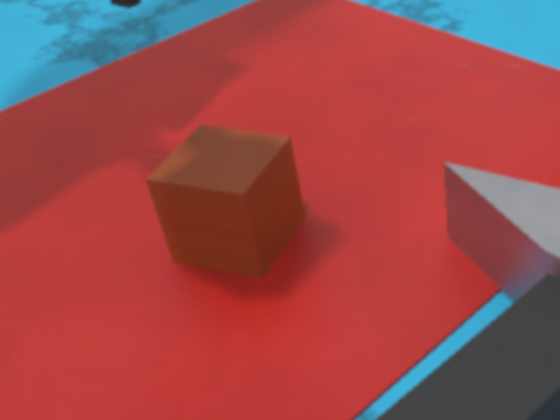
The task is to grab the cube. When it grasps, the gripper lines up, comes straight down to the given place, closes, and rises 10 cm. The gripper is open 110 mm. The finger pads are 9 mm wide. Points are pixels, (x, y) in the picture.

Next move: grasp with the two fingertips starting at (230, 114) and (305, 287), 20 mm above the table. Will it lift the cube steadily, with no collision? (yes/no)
no
